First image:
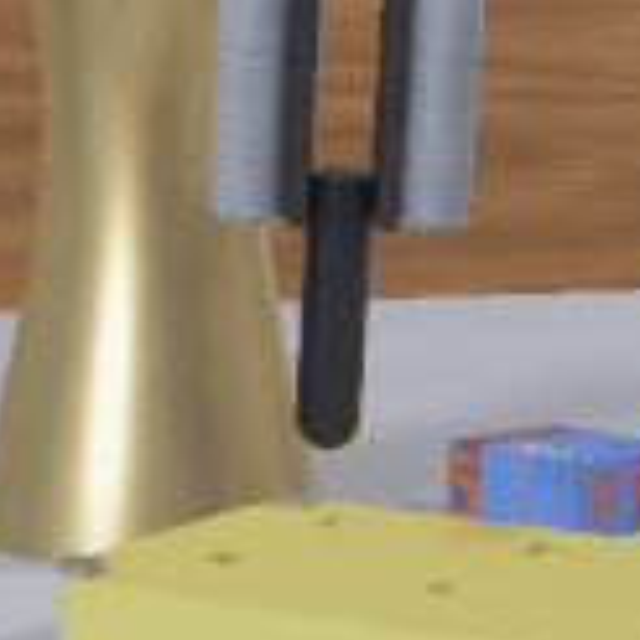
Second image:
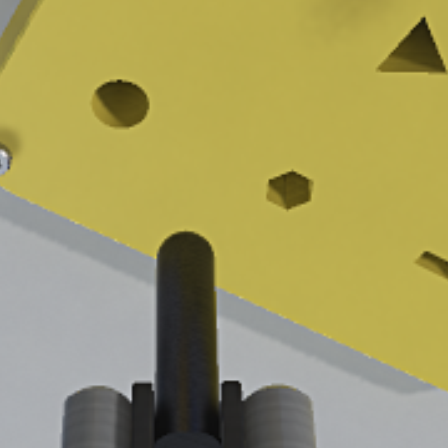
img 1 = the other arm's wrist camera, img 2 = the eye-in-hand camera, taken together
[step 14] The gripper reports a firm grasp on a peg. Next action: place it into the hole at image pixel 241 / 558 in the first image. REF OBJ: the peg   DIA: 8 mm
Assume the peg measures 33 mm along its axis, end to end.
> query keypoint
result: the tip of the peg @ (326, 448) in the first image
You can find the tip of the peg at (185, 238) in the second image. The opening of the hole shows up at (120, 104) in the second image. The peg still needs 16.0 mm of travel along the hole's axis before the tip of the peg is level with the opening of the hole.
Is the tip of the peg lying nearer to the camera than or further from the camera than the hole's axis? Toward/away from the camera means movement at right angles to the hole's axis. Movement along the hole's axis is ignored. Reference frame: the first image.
nearer
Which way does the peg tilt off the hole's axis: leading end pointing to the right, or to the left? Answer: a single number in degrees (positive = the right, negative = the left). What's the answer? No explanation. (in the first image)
-1
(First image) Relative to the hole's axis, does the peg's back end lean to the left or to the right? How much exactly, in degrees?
right, 1°
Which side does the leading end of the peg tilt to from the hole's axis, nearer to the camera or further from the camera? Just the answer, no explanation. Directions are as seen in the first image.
further
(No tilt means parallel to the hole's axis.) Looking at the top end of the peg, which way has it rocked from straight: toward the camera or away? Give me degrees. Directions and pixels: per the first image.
Toward the camera, 6°
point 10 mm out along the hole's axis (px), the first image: (242, 480)
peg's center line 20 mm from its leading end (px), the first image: (335, 285)
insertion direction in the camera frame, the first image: [-0.03, 0.96, 0.26]
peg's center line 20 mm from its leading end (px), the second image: (186, 356)
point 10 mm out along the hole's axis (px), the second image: (116, 148)
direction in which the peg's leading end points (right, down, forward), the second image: [0.03, -0.79, 0.61]
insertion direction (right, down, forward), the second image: [0.05, -0.72, 0.69]
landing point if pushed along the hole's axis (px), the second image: (186, 166)
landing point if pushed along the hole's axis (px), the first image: (322, 578)
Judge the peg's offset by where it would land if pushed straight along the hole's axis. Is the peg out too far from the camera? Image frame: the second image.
Yes
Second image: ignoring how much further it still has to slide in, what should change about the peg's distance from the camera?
make it closer
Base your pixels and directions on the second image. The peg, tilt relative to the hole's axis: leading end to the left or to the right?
left
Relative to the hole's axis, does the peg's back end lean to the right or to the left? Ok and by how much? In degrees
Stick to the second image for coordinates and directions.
right, 2°
